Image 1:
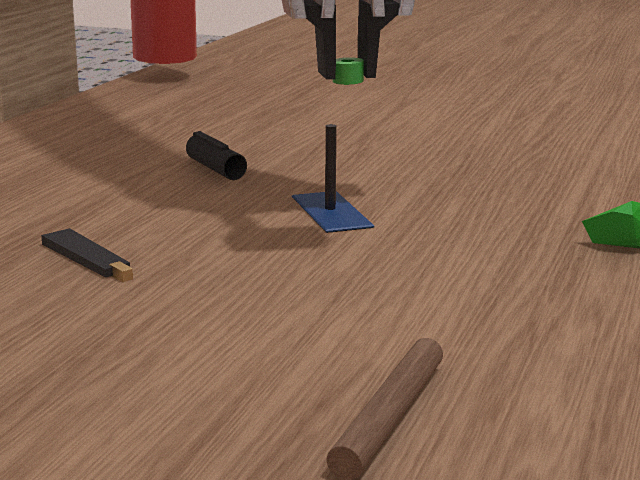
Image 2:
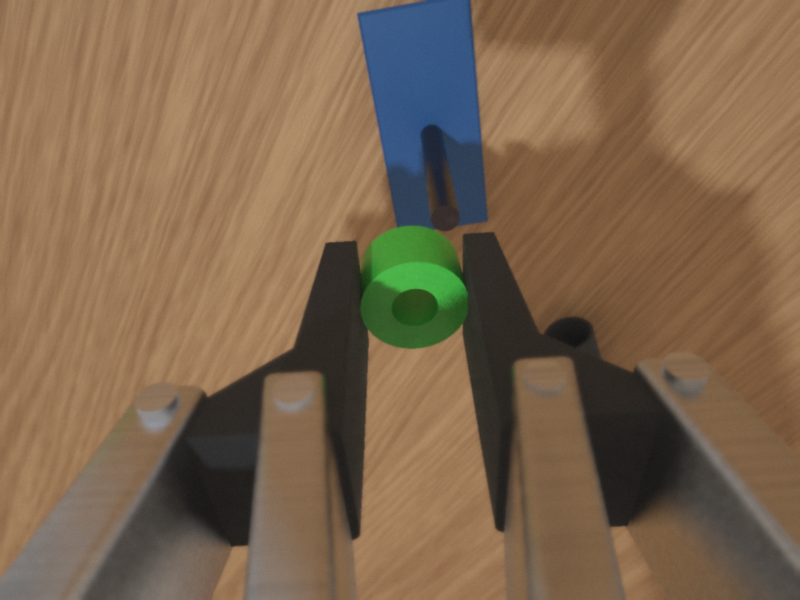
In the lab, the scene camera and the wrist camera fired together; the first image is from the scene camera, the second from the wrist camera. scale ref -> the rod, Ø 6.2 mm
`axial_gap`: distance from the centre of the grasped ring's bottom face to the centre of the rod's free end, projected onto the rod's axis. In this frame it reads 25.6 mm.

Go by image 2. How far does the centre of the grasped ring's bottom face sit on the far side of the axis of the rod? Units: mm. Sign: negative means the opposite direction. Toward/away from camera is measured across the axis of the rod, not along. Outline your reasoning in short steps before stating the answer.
Image 2: leading end at [409, 268], rod at [445, 218]
Image 1: leading end at [348, 81], rod at [331, 125]
Let g be the gap along the axis, d the offset away from image 2's camera, and s the offset to the right in image 2
s ≈ -7.8 mm
In image 2 it looks 7.4 mm out along the axis: 0.49 g + 0.87 d + 0.06 s = 7.4
In image 1 it looks 24.1 mm out along the axis: 0.97 g + 0.24 d - 0.07 s = 24.1
Solving: g = 25.6 mm, d = -5.4 mm
Answer: -5.4

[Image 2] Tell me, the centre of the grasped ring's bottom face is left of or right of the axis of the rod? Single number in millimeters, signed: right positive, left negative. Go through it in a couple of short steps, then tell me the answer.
Leading end at [409, 268], rod at [445, 218]
Gap along the axis ≈ 25.6 mm
Pushed straight on, it lands at [406, 200]
Its miss has a component of 37.0 px left
Scale that way ≈ 4.73 px/mm
Offset = 37.0 / 4.73 = 7.8 mm
Answer: -7.8
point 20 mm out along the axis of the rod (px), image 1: [331, 90]
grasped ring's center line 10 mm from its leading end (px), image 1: [347, 63]
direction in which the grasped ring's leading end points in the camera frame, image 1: [0.03, 0.93, 0.35]
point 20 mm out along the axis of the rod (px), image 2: [454, 270]
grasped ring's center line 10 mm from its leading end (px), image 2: [414, 302]
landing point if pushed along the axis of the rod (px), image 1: [347, 127]
